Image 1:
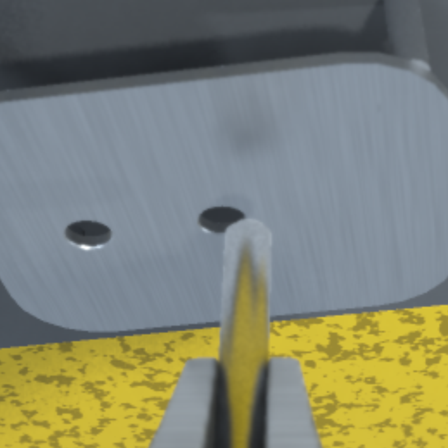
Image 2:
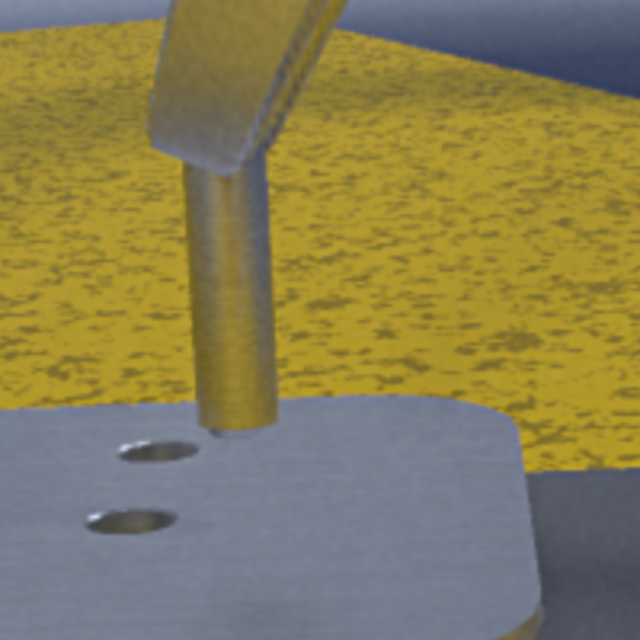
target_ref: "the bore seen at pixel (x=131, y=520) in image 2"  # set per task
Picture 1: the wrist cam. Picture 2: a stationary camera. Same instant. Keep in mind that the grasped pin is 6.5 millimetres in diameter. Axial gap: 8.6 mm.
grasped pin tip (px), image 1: (248, 228)
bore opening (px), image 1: (222, 220)
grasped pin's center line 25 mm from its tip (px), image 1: (242, 394)
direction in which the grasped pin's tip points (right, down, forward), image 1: [-0.01, -0.72, 0.70]
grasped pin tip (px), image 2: (239, 432)
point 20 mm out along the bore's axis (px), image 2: (112, 280)
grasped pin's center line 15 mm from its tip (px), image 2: (228, 242)
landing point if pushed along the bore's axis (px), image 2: (246, 537)
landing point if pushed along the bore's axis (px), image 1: (248, 179)
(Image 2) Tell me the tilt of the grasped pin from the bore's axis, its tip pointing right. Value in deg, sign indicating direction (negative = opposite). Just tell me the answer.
-1
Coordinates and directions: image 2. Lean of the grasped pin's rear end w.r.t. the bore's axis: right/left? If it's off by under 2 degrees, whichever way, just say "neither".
neither
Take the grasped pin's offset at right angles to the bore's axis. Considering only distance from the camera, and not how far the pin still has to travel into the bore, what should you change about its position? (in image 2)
Move it farther from the camera
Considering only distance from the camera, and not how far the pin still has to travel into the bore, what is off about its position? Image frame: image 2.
It is too close to the camera
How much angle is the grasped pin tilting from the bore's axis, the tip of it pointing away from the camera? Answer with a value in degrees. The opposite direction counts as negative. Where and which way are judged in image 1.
0
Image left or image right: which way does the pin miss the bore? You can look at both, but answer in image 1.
Image right
